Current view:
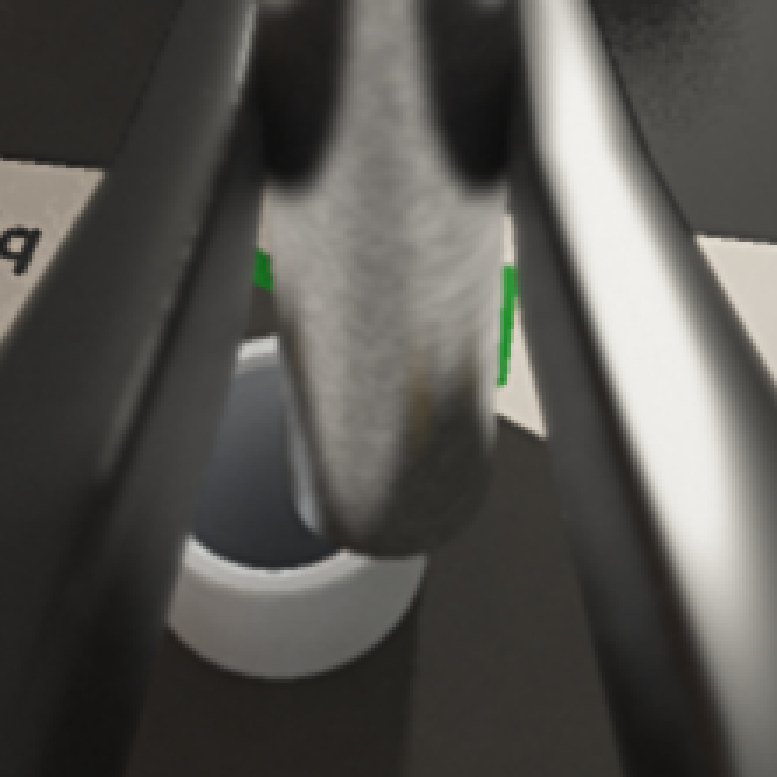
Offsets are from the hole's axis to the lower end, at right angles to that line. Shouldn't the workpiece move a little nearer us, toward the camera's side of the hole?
No

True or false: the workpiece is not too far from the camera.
True

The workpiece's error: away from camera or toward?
Toward the camera.

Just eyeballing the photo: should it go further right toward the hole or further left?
It should go further left.

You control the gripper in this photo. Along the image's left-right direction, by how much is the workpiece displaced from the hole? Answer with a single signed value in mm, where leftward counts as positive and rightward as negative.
-8.7 mm

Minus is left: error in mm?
8.7 mm
